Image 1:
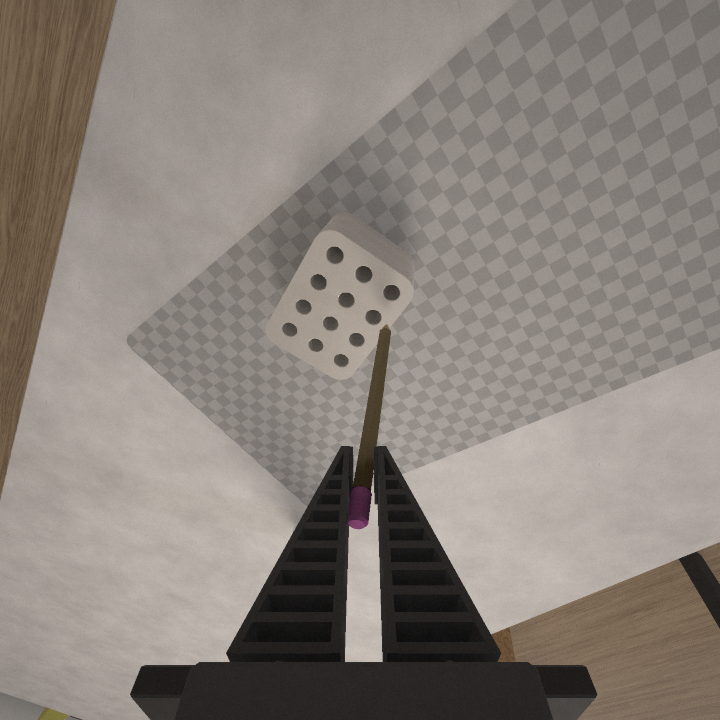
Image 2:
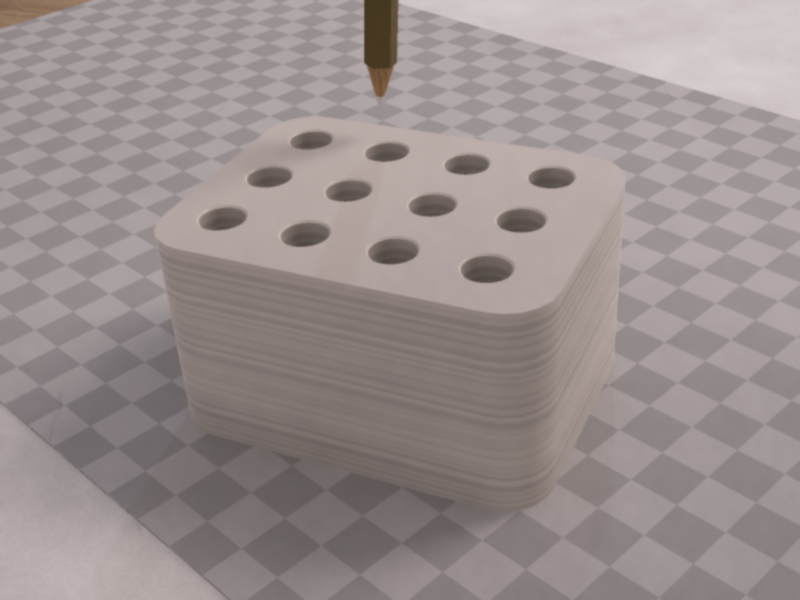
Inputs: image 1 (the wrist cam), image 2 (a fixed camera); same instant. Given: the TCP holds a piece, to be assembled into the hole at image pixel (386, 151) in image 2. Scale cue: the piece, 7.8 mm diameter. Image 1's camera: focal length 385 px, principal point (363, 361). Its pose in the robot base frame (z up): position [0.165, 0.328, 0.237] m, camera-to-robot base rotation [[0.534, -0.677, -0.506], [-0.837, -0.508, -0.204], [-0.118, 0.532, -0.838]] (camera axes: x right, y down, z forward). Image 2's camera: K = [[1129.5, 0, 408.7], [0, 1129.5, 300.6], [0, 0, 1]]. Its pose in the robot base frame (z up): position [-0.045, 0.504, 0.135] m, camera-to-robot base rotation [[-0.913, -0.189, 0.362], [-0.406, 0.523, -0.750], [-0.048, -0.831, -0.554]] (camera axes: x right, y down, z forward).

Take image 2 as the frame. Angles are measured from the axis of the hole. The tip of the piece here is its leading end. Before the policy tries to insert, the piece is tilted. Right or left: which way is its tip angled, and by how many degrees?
Left, 4 degrees

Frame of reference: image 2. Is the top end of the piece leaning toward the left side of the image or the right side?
Right side

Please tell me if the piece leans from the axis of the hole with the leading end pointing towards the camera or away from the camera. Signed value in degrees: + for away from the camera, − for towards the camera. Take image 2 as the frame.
0

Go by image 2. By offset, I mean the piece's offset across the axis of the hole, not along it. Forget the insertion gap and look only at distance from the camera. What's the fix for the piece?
Move it toward the camera.

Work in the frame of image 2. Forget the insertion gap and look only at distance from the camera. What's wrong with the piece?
Too far from the camera.
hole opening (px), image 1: (373, 317)
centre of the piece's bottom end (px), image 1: (386, 323)
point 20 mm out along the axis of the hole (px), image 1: (370, 332)
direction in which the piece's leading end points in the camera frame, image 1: [0.12, -0.59, 0.80]
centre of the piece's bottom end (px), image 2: (379, 105)
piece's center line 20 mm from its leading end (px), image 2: (381, 24)
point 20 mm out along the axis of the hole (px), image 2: (381, 71)
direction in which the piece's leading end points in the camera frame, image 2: [-0.03, 0.83, 0.55]
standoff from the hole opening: 8 mm
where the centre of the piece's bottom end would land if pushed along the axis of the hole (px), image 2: (381, 134)
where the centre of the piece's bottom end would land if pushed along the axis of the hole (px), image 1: (387, 318)
